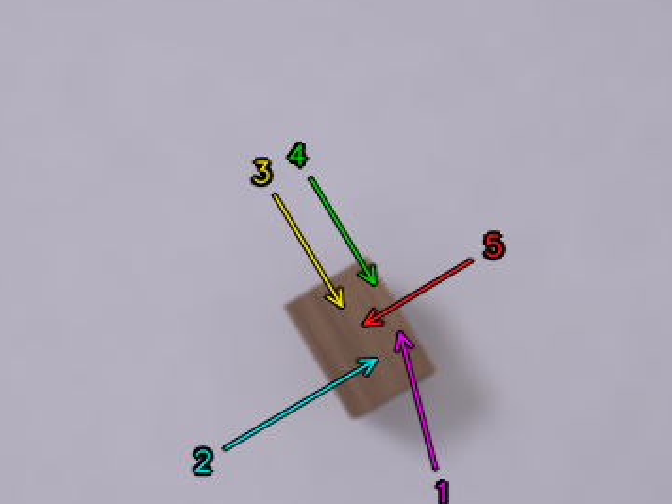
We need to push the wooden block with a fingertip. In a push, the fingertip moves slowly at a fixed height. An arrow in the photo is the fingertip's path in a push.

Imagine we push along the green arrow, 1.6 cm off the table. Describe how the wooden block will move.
It slides, and turns clockwise by about 30° (seen from above).
